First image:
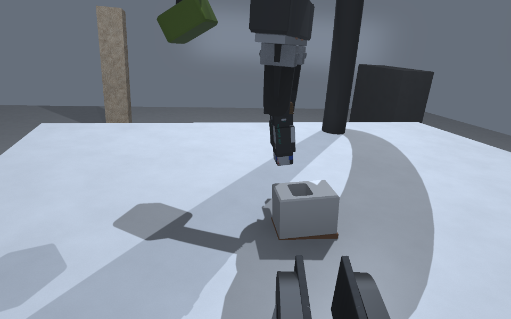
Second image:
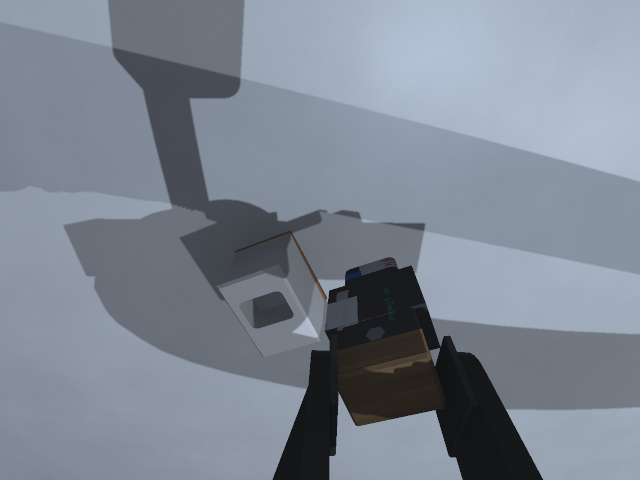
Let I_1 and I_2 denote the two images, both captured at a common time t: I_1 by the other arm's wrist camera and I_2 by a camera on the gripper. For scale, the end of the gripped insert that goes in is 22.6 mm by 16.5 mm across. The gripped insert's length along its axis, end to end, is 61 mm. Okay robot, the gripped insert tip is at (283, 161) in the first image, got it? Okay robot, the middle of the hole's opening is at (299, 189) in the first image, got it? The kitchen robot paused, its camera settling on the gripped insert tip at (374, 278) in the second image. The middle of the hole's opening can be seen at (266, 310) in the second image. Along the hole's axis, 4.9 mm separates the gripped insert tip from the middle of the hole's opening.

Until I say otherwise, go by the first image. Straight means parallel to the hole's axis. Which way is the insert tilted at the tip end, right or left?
Right
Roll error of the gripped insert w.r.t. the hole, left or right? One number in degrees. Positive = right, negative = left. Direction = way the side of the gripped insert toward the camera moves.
-1
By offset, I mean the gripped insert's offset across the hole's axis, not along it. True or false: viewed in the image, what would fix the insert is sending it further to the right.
True
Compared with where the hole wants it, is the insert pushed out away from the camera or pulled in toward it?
Pushed out
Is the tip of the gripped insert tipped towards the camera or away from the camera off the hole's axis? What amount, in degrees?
1 degree away
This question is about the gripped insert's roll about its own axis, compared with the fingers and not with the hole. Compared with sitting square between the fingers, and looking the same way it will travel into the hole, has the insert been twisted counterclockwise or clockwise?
counterclockwise
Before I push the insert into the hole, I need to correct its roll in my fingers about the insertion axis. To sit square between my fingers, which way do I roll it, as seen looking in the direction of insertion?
Clockwise
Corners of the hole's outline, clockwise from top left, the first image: (286, 184), (306, 183), (314, 194), (293, 196)
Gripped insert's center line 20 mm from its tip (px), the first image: (282, 142)
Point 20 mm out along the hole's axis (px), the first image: (300, 167)
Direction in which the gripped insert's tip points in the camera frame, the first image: [0.07, 0.93, 0.35]
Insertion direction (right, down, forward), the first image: [0.02, 0.94, 0.34]
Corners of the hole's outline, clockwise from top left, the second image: (236, 303), (280, 289), (295, 317), (253, 329)
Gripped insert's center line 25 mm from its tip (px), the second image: (378, 312)
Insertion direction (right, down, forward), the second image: [0.04, -0.43, 0.90]
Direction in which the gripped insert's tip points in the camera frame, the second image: [0.07, -0.38, 0.92]
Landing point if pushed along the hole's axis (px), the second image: (373, 272)
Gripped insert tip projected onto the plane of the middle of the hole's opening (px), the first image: (283, 165)
